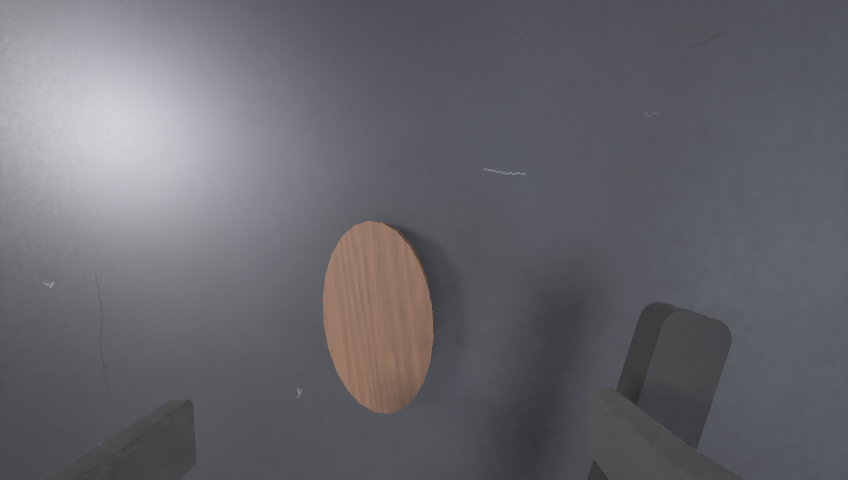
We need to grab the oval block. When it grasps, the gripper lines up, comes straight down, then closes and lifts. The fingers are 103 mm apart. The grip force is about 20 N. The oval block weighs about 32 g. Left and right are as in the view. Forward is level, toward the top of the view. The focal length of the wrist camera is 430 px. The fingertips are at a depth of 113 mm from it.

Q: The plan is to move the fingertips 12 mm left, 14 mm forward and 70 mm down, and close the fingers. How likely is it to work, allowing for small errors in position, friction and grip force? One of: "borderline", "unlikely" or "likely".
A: likely

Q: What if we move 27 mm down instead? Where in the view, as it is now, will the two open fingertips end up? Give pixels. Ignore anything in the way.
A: (238, 393) and (557, 384)

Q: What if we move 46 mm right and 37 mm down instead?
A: (385, 381) and (682, 373)

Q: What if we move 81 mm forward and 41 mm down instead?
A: (253, 148) and (547, 139)

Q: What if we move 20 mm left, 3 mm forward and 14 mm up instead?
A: (71, 452) and (522, 439)

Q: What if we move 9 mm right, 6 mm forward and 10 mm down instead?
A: (243, 397) and (606, 387)
